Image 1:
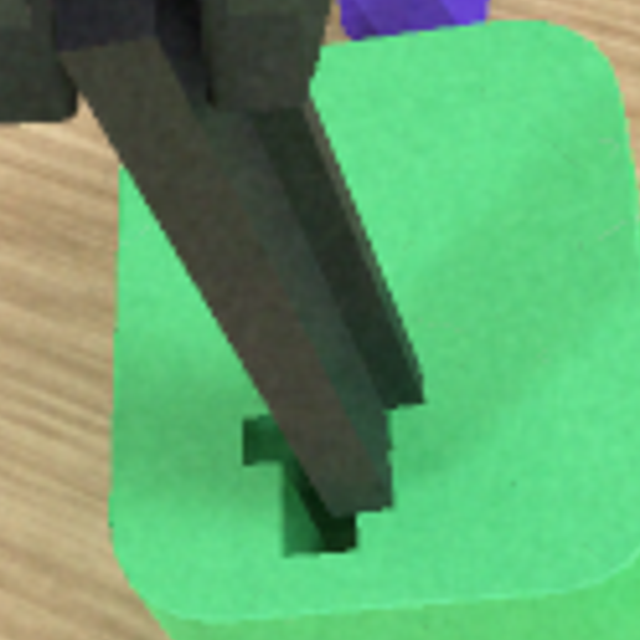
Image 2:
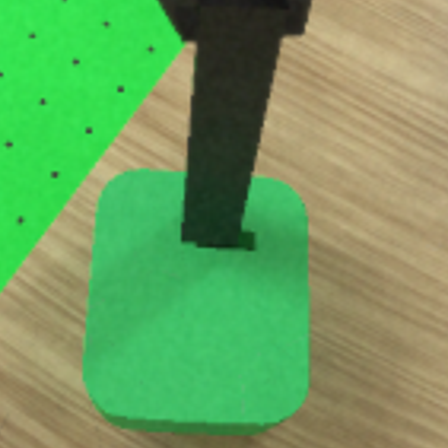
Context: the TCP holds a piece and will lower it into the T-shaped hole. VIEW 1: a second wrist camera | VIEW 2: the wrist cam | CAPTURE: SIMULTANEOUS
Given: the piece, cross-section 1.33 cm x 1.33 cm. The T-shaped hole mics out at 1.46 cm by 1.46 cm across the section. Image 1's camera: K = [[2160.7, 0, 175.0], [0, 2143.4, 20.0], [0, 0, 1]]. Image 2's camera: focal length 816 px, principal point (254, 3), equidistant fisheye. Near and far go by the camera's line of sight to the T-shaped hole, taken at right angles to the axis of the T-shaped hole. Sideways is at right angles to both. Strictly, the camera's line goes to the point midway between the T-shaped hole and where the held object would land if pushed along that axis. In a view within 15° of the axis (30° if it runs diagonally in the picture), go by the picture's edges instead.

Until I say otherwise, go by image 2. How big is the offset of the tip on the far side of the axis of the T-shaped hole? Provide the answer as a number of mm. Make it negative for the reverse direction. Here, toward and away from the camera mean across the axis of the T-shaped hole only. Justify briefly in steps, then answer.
Image 2: tip at (208, 218), T-shaped hole at (226, 221)
Image 1: tip at (357, 443), T-shaped hole at (317, 480)
Let g be the gap along the axis, d the offset away from image 2's camera, and s the offset to the right in image 2
s ≈ -4.3 mm
In image 2 it looks -0.6 mm out along the axis: 0.35 g + 0.94 d + 0.03 s = -0.6
In image 1 it looks 1.3 mm out along the axis: 0.44 g - 0.73 d + 0.52 s = 1.3
Solving: g = 4.5 mm, d = -2.2 mm
Final answer: -2.2

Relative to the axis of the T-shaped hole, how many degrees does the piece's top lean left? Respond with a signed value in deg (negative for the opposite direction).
2

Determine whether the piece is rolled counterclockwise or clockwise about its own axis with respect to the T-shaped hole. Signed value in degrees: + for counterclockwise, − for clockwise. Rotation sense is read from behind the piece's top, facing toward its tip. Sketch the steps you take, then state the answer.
Across its tip, its midline runs from (181, 218) to (236, 219)
Matched to the T-shaped hole, that would run from (181, 217) to (236, 220)
So it's rolled about 2° counterclockwise
Final answer: 2

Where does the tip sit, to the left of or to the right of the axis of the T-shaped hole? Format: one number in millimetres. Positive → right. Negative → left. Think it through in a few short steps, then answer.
Tip at (208, 218), T-shaped hole at (226, 221)
Gap along the axis ≈ 4.5 mm
Pushed straight in, it lands at (207, 224)
Its miss has a component of 17.6 px left
Scale that way ≈ 4.05 px/mm
Offset = 17.6 / 4.05 = 4.3 mm
Final answer: -4.3

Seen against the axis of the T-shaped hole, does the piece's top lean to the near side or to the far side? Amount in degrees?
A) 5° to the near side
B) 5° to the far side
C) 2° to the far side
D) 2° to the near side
B

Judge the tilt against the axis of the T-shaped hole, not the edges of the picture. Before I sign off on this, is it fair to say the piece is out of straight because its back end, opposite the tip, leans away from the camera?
Yes
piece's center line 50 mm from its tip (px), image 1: (240, 217)
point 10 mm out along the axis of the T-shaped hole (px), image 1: (295, 436)
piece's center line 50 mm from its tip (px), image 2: (224, 107)
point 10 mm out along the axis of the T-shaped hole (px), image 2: (230, 207)
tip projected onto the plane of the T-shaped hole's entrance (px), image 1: (366, 463)
